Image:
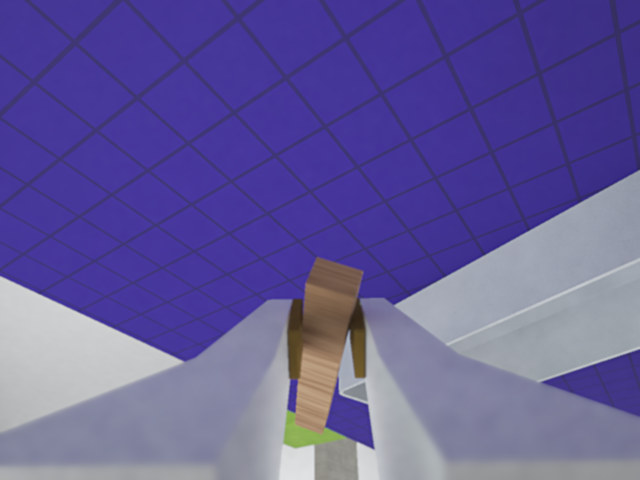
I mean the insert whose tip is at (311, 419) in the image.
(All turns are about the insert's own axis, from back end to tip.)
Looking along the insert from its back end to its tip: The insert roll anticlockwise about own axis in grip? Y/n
No

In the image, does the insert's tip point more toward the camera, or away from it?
Away
